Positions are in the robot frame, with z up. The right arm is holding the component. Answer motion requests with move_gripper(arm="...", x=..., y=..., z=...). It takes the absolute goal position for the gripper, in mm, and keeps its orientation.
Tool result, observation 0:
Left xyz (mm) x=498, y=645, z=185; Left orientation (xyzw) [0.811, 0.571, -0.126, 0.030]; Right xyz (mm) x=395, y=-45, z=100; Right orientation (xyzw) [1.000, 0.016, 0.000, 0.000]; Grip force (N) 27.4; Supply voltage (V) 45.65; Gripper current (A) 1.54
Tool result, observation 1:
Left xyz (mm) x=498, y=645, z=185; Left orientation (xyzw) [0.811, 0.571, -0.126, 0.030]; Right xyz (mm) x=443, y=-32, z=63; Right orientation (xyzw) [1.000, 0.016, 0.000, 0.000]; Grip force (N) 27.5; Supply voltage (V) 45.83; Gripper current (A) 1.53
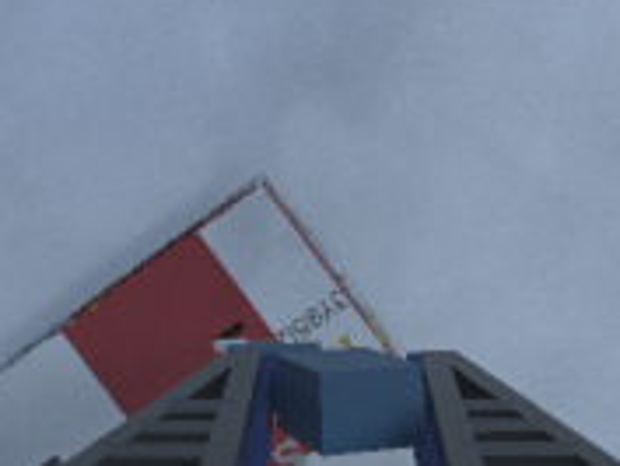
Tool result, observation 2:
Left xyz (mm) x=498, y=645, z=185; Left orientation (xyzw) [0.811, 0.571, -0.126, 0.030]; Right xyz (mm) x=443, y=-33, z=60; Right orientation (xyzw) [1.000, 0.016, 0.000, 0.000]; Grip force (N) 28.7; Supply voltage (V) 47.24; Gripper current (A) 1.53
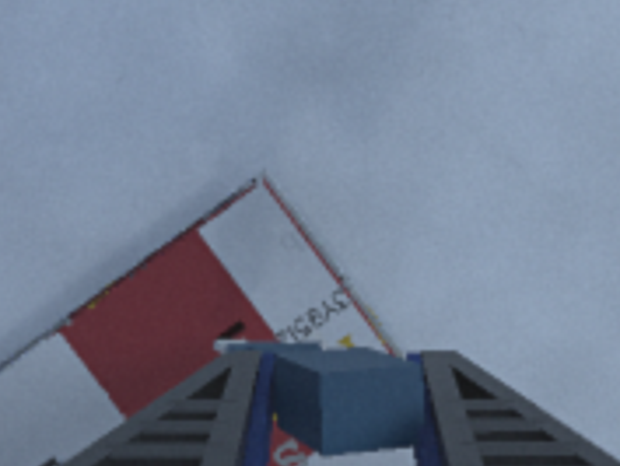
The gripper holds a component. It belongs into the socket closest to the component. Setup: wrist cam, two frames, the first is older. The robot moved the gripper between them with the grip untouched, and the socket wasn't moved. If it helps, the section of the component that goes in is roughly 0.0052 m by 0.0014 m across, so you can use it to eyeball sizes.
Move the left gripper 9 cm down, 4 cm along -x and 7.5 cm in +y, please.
move_gripper(arm="left", x=458, y=720, z=95)
